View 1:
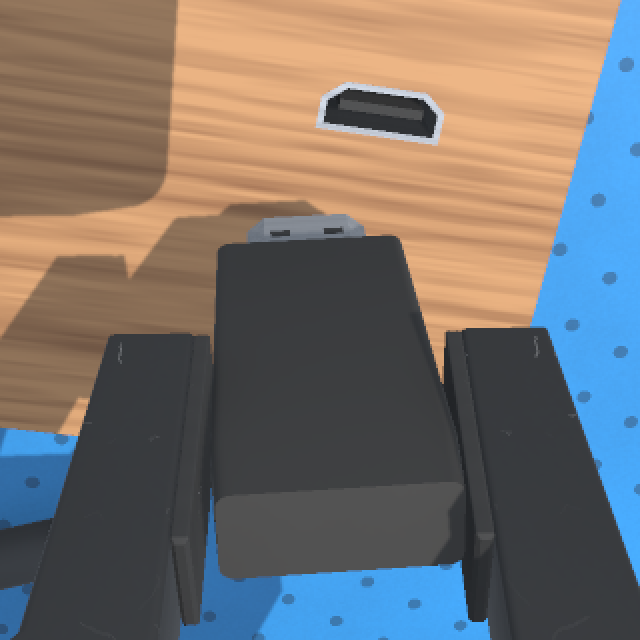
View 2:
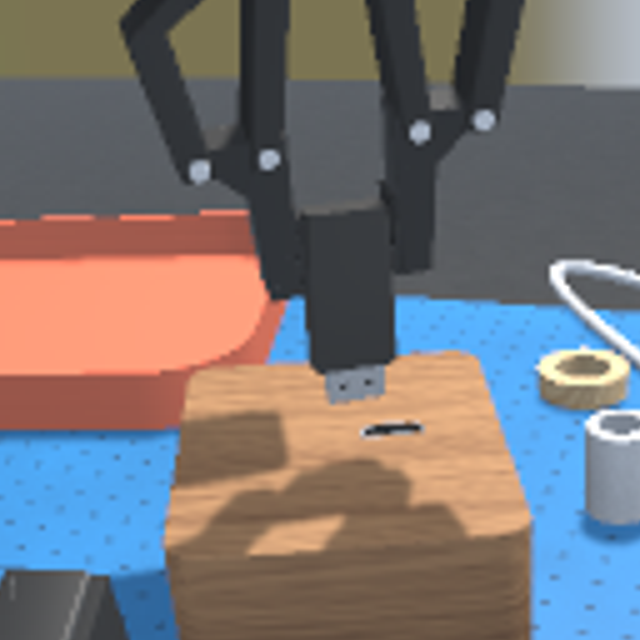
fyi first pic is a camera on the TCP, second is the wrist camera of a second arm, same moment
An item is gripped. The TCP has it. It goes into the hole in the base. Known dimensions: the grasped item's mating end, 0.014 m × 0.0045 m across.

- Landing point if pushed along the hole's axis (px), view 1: (298, 177)
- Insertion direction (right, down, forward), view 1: [-0.05, -0.32, 0.95]
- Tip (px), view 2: (355, 396)
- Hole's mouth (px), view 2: (392, 429)
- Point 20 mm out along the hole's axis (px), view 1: (404, 179)
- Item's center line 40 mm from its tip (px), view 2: (344, 240)
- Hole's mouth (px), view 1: (382, 112)
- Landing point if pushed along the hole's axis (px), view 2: (359, 451)
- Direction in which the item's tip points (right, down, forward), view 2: [0.02, 0.95, 0.31]
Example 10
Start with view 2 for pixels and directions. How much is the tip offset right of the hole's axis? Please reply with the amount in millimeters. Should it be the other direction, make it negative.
-9
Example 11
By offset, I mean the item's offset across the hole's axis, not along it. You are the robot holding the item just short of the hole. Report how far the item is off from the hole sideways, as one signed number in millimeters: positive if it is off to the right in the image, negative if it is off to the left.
-9 mm
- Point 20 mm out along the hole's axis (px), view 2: (388, 357)
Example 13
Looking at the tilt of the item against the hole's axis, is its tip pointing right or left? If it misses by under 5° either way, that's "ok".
ok
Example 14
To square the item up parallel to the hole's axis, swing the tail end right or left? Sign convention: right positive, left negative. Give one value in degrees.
0
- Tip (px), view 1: (305, 231)
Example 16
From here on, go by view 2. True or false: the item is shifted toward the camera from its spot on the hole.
True
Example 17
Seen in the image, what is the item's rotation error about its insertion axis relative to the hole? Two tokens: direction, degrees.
anticlockwise 12
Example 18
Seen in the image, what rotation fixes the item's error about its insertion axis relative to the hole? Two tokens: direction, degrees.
clockwise 12
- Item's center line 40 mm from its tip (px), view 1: (333, 459)
